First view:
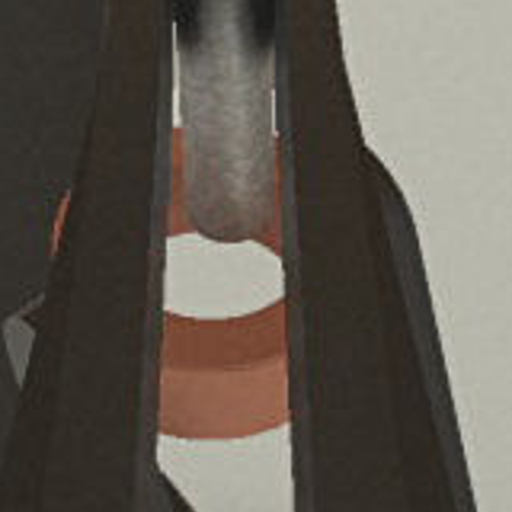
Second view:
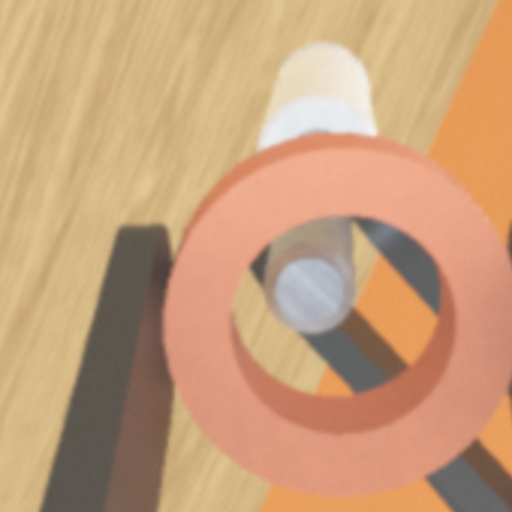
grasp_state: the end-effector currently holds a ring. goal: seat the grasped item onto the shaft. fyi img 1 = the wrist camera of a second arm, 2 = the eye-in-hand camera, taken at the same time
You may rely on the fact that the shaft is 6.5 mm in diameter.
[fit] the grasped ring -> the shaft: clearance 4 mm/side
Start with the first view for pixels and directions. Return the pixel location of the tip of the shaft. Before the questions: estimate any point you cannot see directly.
(229,215)

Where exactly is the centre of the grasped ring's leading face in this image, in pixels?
(210,236)

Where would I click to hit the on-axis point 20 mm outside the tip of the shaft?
(233,373)

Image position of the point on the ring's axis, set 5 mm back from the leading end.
(209,280)

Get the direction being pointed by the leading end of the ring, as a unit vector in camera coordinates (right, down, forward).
[0.02, -0.79, -0.61]

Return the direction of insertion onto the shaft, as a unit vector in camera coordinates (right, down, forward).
[-0.02, -0.77, -0.64]

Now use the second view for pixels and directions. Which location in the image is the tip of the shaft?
(309,291)

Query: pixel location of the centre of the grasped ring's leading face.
(336,295)

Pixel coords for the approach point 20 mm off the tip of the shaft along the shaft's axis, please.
(304,376)

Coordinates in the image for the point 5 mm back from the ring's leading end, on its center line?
(340,313)

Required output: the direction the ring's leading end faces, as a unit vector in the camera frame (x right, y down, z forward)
[-0.03, -0.17, 0.99]

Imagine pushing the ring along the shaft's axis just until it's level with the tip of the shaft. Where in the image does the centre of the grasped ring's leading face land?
(336,292)

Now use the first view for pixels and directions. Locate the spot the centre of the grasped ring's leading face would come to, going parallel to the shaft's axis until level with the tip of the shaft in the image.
(210,229)

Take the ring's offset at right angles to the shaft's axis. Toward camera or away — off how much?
1 mm toward the camera.

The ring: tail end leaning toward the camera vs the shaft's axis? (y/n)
yes

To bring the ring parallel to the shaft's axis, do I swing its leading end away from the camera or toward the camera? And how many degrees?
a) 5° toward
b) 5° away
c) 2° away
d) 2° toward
d

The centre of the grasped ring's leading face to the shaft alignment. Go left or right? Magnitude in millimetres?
right, 1 mm

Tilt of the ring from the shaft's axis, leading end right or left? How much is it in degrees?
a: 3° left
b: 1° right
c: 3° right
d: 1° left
c

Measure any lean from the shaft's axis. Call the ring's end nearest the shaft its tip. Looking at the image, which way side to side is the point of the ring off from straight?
Right

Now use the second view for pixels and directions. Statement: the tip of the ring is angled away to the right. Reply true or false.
false

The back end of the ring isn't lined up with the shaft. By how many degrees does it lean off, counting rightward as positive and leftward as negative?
+3°

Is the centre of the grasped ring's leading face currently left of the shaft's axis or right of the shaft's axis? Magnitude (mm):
right, 2 mm

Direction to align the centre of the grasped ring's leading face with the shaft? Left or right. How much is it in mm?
left, 2 mm
